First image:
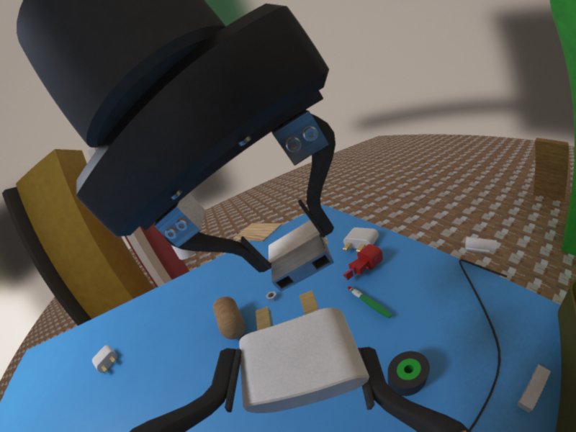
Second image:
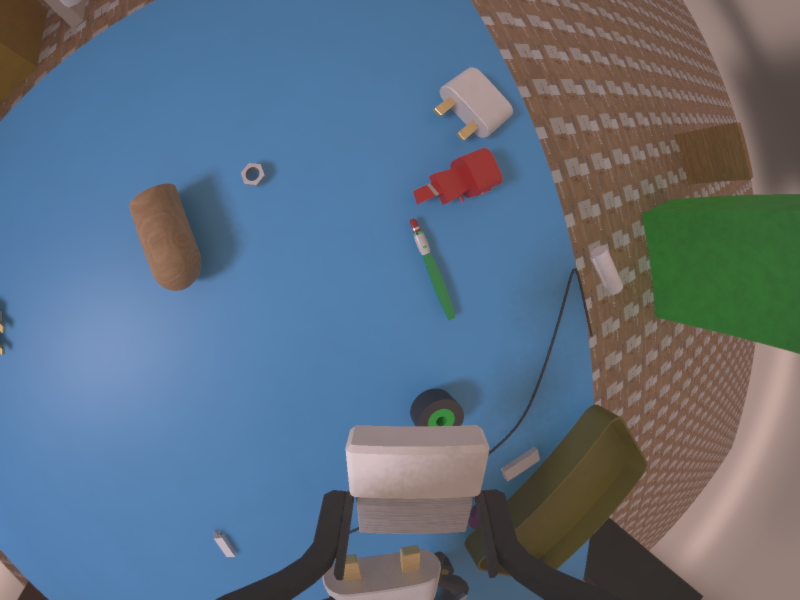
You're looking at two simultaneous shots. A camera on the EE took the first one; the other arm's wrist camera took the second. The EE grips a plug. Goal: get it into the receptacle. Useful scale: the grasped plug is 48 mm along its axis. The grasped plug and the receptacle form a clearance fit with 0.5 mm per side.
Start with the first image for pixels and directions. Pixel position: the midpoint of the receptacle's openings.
(302, 272)
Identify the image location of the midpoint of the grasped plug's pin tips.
(284, 302)
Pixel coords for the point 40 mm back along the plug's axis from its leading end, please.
(301, 381)
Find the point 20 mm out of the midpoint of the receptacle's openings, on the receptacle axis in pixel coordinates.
(308, 300)
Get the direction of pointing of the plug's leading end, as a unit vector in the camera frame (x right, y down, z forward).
[-0.15, -0.48, 0.86]
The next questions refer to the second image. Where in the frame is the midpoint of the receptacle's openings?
(412, 523)
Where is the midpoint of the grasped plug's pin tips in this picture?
(378, 555)
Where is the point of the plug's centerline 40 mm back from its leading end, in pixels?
(384, 591)
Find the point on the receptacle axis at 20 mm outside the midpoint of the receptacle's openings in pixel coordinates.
(410, 554)
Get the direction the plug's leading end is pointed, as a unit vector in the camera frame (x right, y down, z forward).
[-0.03, -0.95, -0.30]
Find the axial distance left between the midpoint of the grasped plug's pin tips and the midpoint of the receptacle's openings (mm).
16.9 mm
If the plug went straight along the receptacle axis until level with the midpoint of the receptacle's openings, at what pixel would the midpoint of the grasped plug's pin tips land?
(377, 528)
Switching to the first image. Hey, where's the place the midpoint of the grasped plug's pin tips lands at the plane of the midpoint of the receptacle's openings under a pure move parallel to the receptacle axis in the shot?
(282, 279)
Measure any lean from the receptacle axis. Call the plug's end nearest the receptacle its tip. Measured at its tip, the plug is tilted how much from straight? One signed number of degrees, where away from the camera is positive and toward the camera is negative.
-4°
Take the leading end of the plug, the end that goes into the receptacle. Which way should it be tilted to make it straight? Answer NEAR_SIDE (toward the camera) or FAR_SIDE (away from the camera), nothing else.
FAR_SIDE
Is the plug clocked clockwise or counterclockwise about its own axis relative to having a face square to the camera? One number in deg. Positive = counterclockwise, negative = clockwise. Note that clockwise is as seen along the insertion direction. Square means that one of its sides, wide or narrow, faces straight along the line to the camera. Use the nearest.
14
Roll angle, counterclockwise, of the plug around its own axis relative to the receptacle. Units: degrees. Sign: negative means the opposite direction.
-12
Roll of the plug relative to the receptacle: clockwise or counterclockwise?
Clockwise
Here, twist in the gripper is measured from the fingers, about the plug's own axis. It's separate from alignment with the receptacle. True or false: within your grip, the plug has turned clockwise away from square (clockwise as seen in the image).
False
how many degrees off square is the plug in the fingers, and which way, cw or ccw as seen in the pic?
21° ccw
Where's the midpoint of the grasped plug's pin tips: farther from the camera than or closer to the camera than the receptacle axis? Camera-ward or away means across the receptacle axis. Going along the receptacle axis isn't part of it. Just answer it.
Farther
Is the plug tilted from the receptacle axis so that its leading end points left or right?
Left
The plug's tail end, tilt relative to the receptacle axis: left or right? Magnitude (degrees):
Right, 4°
